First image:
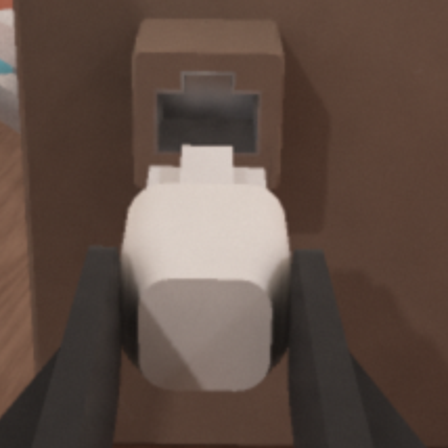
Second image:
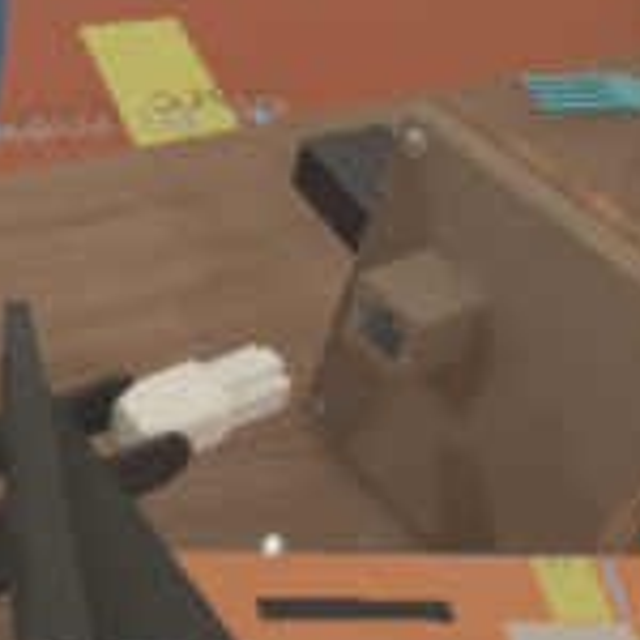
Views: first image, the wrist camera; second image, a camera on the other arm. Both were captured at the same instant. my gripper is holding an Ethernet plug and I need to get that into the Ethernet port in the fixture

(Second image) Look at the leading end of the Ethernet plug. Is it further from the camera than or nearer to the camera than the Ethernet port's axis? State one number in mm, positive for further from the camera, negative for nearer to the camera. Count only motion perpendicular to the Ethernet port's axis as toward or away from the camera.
0

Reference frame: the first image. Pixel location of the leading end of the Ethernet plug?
(206, 197)

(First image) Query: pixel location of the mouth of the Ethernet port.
(207, 123)

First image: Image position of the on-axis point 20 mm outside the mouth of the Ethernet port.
(206, 174)

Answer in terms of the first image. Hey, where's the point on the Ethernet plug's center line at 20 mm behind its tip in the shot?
(205, 272)

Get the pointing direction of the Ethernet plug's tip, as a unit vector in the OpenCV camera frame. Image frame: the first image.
[0.00, -0.48, 0.88]

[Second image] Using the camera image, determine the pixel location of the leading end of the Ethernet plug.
(270, 375)

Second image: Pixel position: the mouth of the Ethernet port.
(378, 330)

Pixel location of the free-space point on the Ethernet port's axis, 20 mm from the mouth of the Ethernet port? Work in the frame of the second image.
(300, 362)

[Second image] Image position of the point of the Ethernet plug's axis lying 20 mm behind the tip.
(186, 409)

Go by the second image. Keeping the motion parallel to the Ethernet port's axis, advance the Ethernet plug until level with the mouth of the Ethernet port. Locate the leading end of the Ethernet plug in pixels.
(378, 330)

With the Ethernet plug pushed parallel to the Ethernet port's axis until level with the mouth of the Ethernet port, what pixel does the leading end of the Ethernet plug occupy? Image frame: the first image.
(207, 123)
